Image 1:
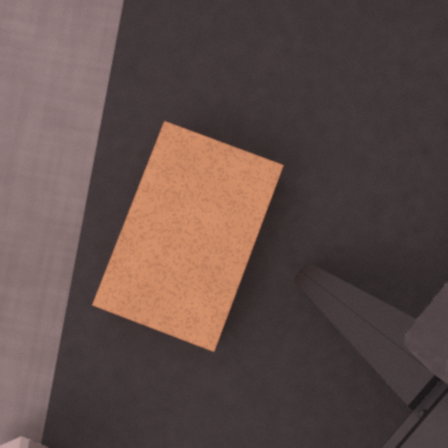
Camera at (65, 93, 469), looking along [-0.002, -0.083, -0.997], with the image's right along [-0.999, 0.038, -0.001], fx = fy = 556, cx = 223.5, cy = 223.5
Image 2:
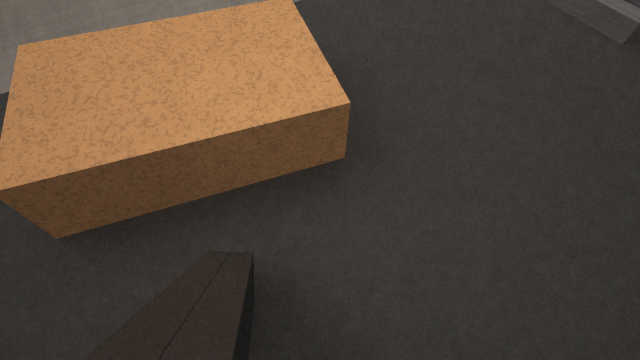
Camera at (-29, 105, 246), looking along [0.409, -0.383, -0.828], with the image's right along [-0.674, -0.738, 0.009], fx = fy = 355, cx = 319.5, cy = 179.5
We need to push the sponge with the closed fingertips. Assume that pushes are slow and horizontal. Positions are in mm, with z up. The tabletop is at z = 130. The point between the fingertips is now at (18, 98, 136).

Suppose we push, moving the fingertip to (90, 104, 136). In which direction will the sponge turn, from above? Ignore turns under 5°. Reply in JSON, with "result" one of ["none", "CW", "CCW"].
{"result": "CW"}

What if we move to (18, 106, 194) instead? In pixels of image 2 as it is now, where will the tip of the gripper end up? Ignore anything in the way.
(134, 188)
